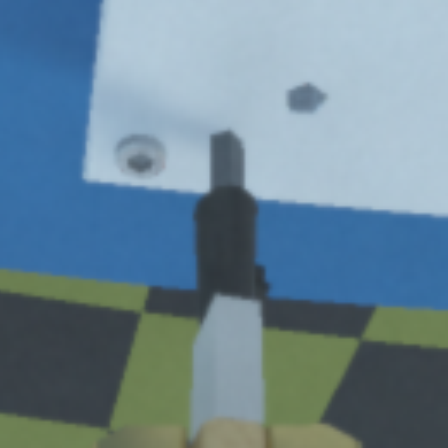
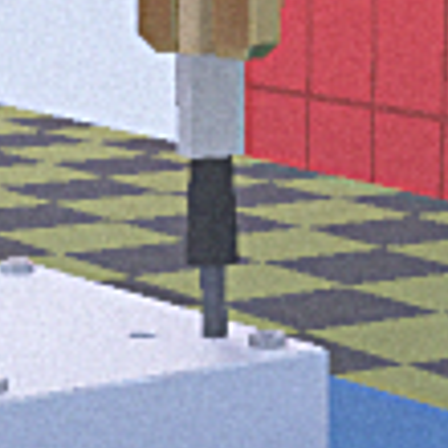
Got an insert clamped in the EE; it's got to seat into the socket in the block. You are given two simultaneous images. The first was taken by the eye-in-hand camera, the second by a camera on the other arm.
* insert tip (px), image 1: (225, 141)
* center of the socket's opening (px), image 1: (304, 99)
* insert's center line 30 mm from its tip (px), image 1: (226, 394)
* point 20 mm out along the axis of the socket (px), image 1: (317, 258)
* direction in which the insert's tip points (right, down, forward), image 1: [0.01, -0.59, 0.81]
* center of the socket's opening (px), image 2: (143, 335)
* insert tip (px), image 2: (213, 336)
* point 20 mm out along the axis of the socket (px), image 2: (139, 176)
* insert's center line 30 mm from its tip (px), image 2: (210, 93)
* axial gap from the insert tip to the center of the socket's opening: 0.1 mm
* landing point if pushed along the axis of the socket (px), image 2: (213, 337)
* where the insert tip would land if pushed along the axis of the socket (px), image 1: (225, 140)

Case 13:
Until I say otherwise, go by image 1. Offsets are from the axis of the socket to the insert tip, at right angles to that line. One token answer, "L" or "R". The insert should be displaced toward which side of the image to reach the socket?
R

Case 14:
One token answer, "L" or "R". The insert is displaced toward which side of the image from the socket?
L

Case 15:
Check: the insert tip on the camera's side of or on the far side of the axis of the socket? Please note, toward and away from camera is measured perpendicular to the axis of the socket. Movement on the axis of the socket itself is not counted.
far side

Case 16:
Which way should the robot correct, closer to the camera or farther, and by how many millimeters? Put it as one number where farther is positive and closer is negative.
-5.0 mm

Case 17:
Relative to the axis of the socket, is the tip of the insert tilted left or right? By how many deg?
0 deg

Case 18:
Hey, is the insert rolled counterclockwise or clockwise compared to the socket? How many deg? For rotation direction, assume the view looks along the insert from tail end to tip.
Can't tell exactly from this view: somewhere between 27 deg clockwise and 4 deg counterclockwise. A closer look or another angle would help.

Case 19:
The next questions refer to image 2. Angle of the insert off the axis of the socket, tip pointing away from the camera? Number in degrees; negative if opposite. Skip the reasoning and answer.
0
